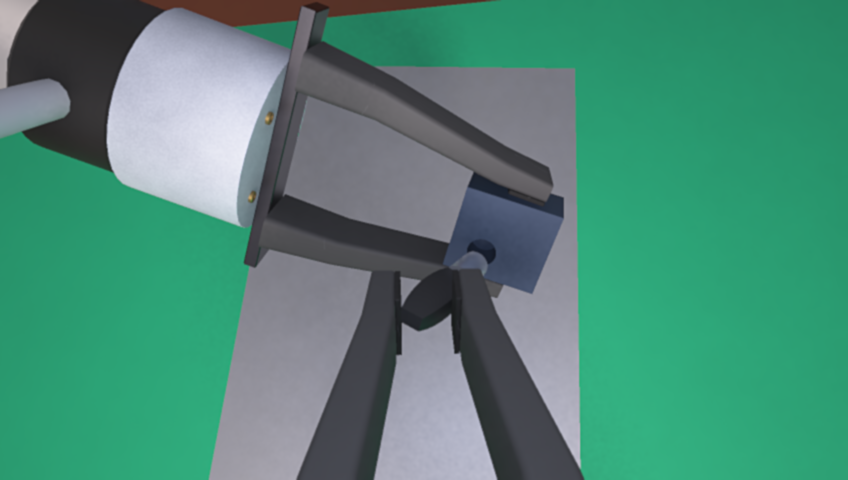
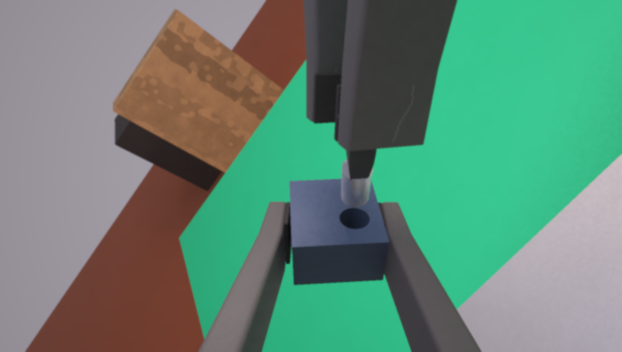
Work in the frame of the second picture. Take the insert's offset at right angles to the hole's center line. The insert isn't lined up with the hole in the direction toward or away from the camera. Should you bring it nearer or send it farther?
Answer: Farther
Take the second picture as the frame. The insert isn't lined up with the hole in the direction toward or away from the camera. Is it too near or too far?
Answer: Too near
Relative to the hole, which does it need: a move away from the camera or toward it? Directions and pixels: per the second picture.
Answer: away
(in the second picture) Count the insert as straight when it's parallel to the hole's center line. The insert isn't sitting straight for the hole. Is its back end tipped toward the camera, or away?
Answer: Toward
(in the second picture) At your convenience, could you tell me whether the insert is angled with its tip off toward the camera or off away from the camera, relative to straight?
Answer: Away
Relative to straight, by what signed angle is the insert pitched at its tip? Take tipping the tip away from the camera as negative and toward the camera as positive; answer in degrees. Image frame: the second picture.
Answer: -16.2°
